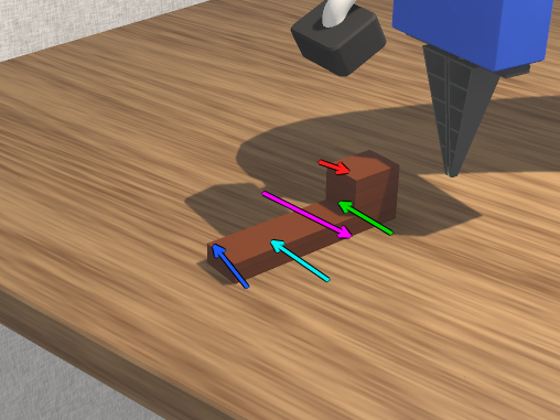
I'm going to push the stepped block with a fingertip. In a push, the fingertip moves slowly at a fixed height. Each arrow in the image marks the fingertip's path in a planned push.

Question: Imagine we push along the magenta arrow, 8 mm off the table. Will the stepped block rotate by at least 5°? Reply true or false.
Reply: true
